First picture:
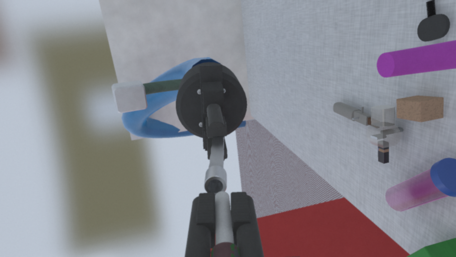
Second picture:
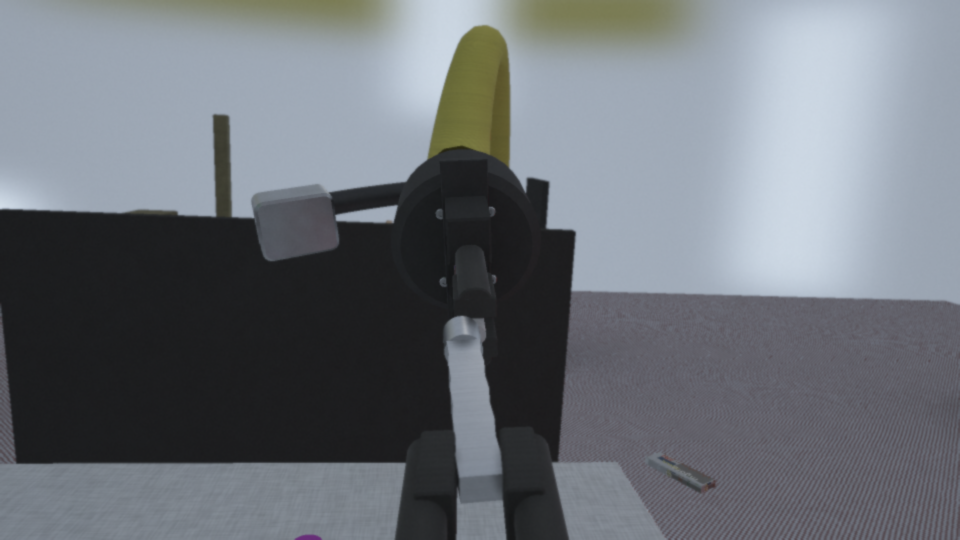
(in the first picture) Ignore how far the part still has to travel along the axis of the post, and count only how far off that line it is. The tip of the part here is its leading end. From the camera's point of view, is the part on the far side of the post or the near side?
The near side
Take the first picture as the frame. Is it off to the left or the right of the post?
left
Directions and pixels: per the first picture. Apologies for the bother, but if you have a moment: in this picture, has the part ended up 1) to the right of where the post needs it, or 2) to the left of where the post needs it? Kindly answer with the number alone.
2
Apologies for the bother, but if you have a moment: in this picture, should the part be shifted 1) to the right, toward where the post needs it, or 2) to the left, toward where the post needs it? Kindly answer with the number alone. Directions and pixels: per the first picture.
1
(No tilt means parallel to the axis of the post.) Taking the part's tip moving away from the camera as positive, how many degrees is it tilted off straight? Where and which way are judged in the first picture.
-2°
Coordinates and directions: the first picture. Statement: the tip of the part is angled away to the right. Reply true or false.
false
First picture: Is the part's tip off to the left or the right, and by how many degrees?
The left, 3°
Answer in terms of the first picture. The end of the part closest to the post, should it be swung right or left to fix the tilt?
It should be swung right.
